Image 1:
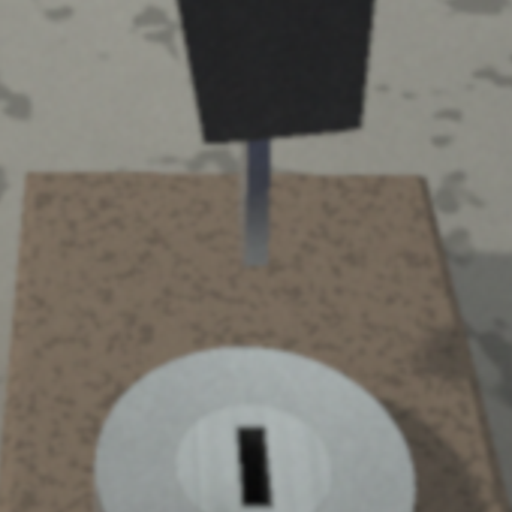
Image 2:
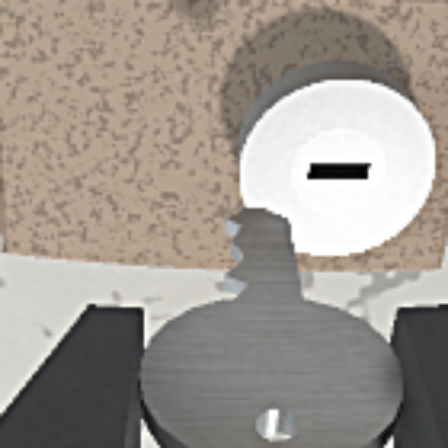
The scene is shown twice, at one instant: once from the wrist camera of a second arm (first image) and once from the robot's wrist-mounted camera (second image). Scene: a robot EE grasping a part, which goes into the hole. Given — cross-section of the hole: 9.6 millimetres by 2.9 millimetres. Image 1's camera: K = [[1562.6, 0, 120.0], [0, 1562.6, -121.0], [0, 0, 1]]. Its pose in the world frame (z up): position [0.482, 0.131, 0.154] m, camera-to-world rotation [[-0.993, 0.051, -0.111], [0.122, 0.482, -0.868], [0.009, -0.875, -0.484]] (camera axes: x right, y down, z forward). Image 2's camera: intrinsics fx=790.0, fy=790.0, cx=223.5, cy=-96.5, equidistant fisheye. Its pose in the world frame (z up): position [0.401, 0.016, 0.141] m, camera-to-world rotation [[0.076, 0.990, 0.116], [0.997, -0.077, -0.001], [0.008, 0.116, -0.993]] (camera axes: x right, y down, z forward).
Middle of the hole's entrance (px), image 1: (254, 465)
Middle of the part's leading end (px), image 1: (251, 256)
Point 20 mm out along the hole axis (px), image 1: (265, 311)
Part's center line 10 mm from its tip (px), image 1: (253, 178)
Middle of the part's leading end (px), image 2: (254, 214)
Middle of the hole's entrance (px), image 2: (339, 172)
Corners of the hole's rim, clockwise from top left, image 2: (308, 163), (370, 163), (368, 180), (307, 180)
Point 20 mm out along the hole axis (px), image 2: (360, 237)
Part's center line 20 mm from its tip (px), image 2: (263, 303)
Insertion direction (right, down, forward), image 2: [-0.01, -0.12, 0.99]
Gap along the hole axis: 14 mm
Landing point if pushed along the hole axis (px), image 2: (250, 170)
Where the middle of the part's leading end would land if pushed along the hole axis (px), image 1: (245, 359)

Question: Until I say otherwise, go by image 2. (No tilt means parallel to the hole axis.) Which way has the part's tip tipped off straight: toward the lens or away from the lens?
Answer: Toward the lens, by 2°.

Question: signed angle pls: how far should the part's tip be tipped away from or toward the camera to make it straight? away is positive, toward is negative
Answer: +2°

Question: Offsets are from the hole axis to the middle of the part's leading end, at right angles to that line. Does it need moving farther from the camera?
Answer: Yes.

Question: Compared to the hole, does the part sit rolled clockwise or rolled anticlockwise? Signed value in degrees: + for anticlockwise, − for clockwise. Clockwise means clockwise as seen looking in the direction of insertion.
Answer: 1

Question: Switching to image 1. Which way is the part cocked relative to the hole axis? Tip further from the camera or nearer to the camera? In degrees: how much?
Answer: 1° further

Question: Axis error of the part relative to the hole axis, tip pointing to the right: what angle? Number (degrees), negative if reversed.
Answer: 2
